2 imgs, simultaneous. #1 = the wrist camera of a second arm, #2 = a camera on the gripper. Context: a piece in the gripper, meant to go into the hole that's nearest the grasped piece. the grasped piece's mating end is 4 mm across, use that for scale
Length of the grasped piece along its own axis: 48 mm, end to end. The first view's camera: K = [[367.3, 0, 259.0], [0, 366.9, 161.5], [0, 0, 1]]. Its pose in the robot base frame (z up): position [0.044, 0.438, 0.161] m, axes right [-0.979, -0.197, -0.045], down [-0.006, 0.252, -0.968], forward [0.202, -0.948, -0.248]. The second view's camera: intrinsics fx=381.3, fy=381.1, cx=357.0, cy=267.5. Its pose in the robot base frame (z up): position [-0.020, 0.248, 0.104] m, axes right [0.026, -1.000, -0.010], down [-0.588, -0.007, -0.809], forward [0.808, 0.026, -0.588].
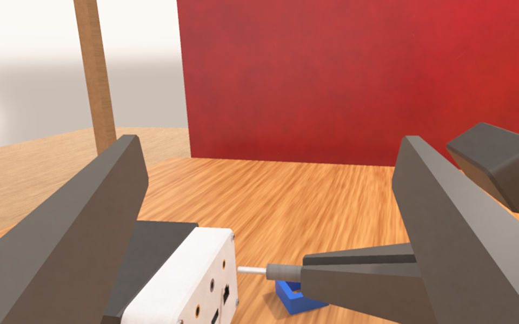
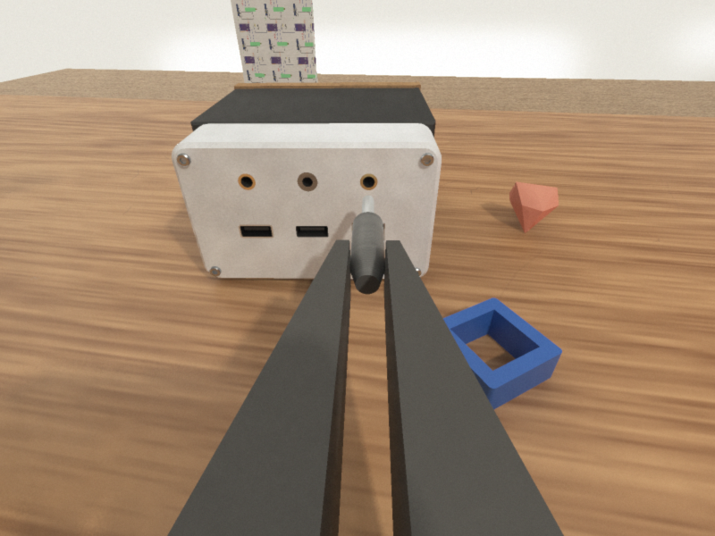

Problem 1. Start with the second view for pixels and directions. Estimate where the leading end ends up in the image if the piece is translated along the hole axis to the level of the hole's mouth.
(368, 189)
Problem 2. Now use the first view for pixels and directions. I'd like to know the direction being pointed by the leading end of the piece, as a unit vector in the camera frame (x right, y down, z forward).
[-0.98, -0.01, 0.20]
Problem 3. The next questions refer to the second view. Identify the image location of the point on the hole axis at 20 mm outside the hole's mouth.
(368, 207)
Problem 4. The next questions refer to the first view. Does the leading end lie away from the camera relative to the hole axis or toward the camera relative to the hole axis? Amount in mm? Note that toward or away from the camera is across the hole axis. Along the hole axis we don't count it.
1 mm away
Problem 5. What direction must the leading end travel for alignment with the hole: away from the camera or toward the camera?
toward
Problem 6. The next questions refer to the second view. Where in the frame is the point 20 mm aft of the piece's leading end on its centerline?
(367, 228)
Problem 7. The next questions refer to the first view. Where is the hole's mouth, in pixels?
(223, 264)
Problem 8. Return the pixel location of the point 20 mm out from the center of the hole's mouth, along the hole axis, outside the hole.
(256, 266)
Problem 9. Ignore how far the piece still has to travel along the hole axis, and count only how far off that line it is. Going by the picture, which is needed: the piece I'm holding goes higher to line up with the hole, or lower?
higher
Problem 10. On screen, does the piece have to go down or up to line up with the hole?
Up
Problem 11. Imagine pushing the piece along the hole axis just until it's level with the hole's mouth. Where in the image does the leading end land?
(224, 268)
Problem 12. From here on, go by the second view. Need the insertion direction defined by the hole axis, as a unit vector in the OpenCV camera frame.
[0.03, -0.59, 0.81]
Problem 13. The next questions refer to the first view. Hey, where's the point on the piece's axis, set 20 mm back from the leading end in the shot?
(270, 271)
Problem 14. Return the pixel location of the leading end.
(237, 269)
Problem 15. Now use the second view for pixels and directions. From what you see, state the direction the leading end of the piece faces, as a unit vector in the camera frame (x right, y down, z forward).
[0.03, -0.59, 0.81]
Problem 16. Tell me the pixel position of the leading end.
(368, 199)
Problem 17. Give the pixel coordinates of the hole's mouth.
(368, 182)
